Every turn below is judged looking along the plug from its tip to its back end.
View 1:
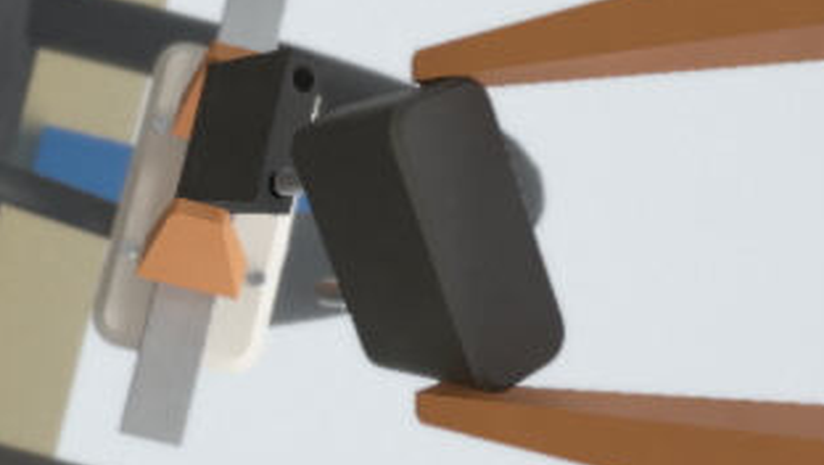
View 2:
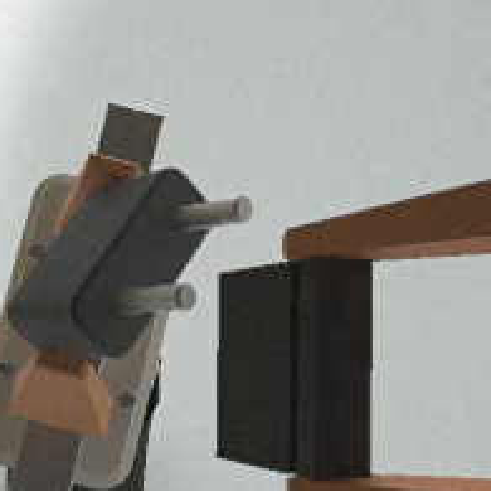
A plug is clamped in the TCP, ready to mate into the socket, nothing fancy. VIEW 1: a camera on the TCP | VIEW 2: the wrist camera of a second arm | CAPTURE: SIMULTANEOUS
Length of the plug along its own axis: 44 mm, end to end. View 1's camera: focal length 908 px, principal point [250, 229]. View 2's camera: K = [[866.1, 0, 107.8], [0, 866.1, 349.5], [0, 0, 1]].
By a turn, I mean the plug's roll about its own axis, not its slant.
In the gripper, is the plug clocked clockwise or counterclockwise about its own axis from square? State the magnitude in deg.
clockwise, 22 degrees

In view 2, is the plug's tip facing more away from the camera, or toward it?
toward
